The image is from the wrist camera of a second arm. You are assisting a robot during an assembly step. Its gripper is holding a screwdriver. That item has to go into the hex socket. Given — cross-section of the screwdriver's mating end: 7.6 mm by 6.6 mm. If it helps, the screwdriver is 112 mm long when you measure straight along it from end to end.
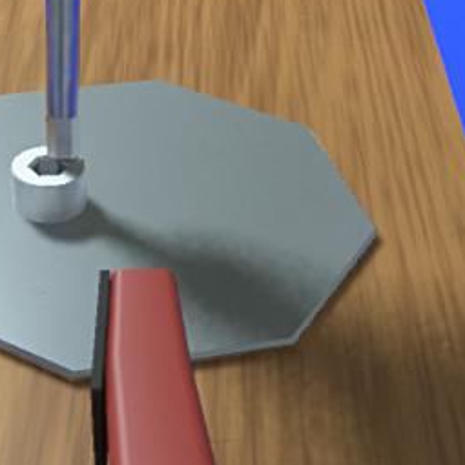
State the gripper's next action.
Tilt the screwdriver's top 16 degrees nearer to the camera, pivoting on its bottom. Shift the screwdriver 3.3 mm to the left and 2.0 mm nearer to the camera. Then slide it straight in.

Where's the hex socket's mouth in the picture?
(48, 165)

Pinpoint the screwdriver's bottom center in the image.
(62, 156)

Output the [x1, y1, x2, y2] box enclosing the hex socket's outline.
[31, 156, 65, 174]

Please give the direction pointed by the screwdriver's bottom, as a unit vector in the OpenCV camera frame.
[-0.04, 0.93, 0.37]

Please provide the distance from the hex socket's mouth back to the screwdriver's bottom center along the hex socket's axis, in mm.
1.0

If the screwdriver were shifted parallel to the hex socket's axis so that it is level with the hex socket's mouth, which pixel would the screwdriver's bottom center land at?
(62, 160)
